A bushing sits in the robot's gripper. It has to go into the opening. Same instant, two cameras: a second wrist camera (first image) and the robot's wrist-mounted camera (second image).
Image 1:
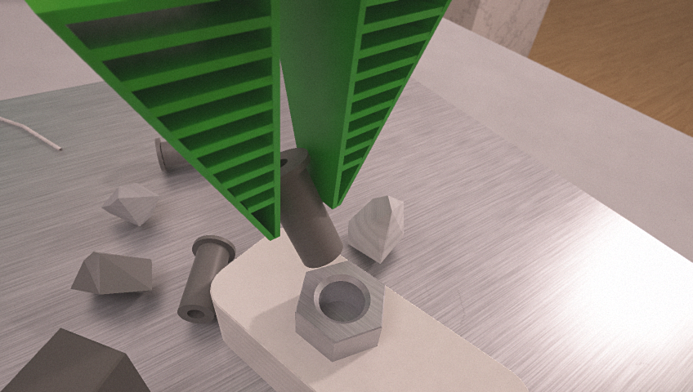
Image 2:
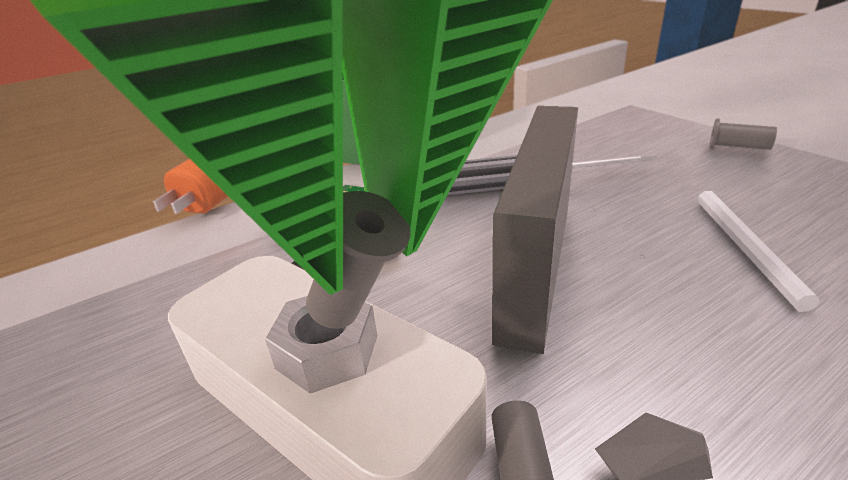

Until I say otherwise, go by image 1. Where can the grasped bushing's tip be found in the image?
(322, 252)

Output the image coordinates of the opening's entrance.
(342, 297)

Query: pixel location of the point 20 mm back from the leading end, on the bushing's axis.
(296, 202)

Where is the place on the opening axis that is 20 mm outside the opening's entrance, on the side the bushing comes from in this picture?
(346, 260)

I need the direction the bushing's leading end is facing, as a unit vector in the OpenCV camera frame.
[0.36, 0.81, 0.46]

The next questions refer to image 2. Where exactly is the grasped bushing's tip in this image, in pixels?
(332, 305)

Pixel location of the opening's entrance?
(320, 321)

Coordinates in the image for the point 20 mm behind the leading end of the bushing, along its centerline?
(353, 259)

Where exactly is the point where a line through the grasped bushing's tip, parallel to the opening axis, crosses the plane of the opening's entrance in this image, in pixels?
(340, 339)

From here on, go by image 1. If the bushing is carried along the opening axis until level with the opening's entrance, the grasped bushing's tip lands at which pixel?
(321, 275)

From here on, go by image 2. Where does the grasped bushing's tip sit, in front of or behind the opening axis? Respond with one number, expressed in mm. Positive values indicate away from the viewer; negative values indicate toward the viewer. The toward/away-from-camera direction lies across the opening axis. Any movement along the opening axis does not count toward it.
-10.1

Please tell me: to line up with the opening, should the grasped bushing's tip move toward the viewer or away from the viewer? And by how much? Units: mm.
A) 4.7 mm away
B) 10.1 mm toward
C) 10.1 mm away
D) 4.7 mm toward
C

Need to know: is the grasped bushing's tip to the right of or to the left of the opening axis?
right

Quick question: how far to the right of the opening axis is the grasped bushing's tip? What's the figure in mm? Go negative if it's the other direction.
+4.4

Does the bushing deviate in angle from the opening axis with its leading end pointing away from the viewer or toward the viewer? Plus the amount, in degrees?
21.2 degrees away

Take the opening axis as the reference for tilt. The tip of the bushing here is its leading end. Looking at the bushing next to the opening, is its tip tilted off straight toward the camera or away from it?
Its tip is tilted off away from the camera.

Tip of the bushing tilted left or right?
Left

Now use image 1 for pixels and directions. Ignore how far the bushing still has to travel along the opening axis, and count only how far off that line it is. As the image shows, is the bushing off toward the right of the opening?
No
